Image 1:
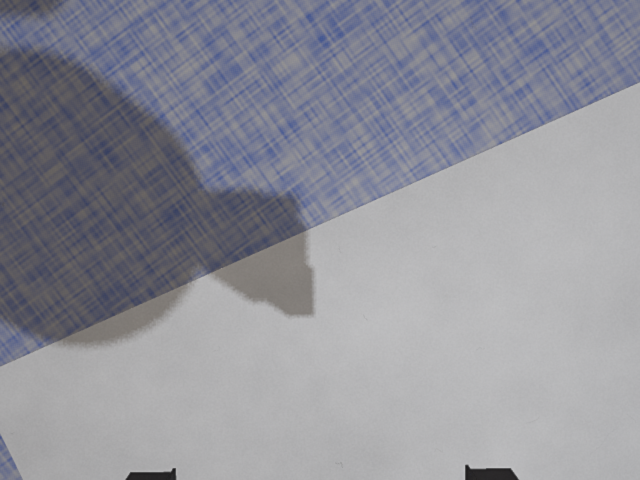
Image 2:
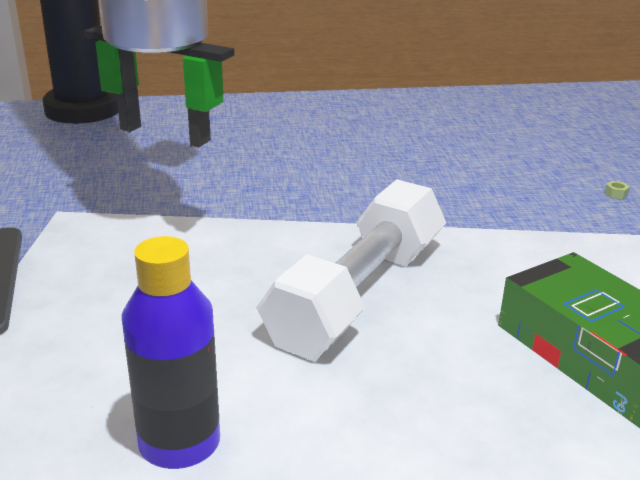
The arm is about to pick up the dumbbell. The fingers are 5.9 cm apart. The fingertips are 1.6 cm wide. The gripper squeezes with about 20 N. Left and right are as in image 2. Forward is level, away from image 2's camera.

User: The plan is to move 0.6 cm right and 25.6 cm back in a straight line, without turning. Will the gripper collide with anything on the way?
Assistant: Yes
